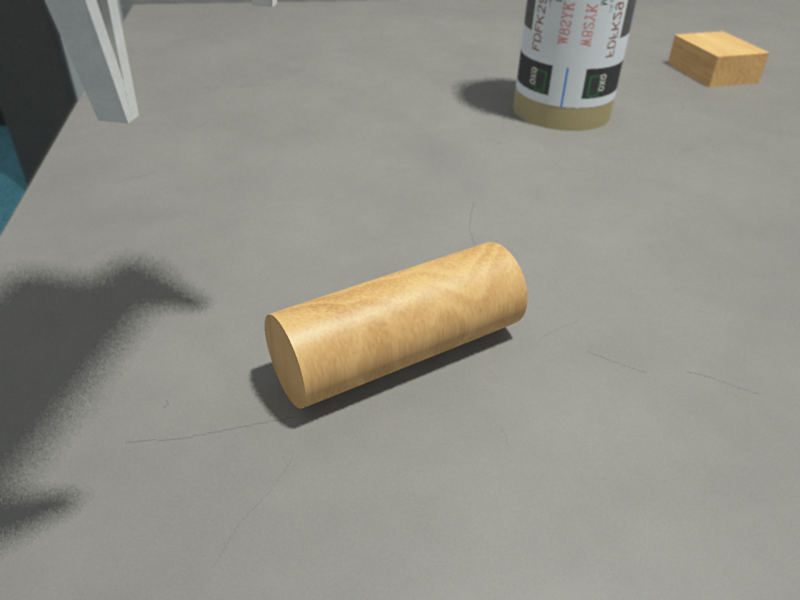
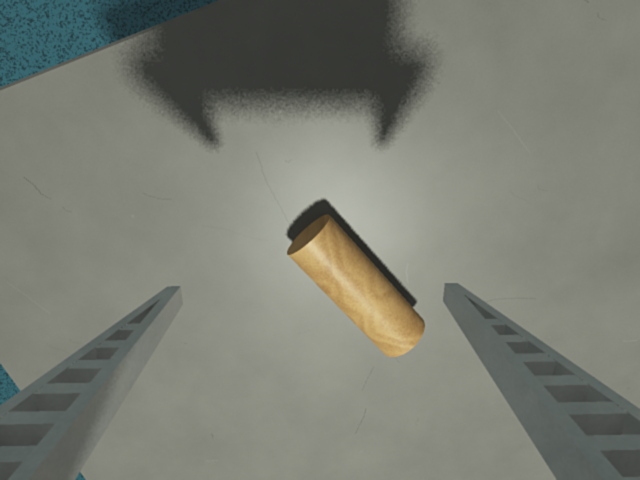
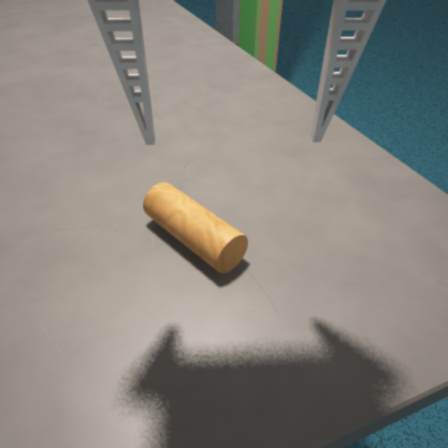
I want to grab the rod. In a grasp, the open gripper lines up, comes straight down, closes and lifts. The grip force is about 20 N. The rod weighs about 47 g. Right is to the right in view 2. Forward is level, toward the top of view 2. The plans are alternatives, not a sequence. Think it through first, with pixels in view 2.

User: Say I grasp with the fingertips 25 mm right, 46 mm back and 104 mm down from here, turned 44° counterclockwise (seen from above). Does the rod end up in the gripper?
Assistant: Open fingertips: (306, 326) and (406, 238)
Their height above the table: 13 mm
Way in: clear.
The fingers overlap it by 21 mm from their tips.
Width at the pads: 32 mm
Once gripped, the pads press on it head-on.
Weight: about 47 g
Center of mass: (357, 287), 2 mm horizontally from the middle of where it's gripped
The pads can hold that.
Answer: Yes.

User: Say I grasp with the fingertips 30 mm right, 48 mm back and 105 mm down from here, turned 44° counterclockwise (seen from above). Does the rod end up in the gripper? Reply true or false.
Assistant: Open fingertips: (313, 328) and (414, 241)
Their height above the table: 12 mm
Way in: clear.
The fingers overlap it by 22 mm from their tips.
Width at the pads: 32 mm
Once gripped, the pads press on it head-on.
Weight: about 47 g
Center of mass: (357, 287), 4 mm horizontally from the middle of where it's gripped
The pads can hold that.
Answer: true

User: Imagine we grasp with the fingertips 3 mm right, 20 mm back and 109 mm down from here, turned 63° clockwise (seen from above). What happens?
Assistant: Open fingertips: (284, 179) and (349, 296)
Their height above the table: 8 mm
Way in: a finger hits the rod at (358, 313).
Answer: A finger hits the rod on the way in.

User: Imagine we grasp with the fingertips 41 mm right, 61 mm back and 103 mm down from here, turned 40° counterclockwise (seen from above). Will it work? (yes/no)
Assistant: Open fingertips: (328, 344) and (434, 266)
Their height above the table: 14 mm
Way in: clear.
The fingers overlap it by 19 mm from their tips.
Width at the pads: 32 mm
Once gripped, the pads press on it head-on.
Weight: about 47 g
Center of mass: (357, 287), 21 mm horizontally from the middle of where it's gripped
The pads can hold that.
Answer: yes

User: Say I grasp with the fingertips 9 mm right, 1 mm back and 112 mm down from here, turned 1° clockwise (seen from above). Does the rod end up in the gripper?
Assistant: Open fingertips: (257, 209) and (398, 211)
Their height above the table: 5 mm
Way in: clear.
The fingers overlap it by 22 mm from their tips.
They only catch its edge, so the first finger pushes it aside.
Answer: No.
